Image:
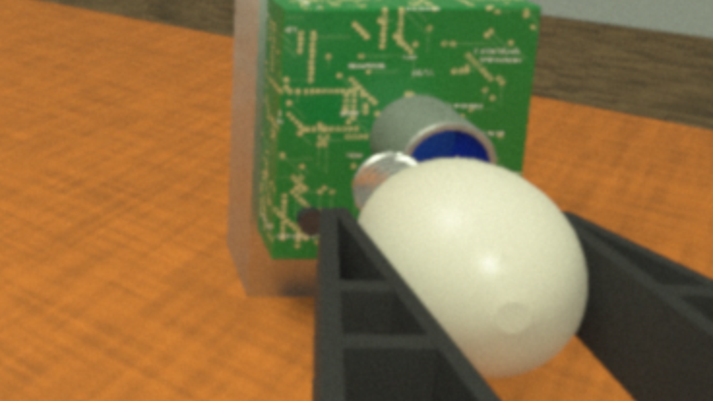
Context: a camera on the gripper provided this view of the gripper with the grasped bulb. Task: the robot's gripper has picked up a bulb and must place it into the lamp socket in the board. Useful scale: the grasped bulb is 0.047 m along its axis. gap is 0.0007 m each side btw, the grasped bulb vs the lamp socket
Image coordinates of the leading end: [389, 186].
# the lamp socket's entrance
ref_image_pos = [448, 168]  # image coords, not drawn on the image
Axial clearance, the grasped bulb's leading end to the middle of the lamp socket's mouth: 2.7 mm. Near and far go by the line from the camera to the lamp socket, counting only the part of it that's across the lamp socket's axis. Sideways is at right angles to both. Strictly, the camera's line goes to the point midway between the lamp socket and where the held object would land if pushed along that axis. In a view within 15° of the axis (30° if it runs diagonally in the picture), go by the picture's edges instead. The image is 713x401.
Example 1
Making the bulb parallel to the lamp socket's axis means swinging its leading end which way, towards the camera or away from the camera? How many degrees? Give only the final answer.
towards, 6°

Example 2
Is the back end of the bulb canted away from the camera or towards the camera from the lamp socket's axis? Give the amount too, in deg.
towards, 6°

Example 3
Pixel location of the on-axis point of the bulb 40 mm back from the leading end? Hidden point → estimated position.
[488, 291]
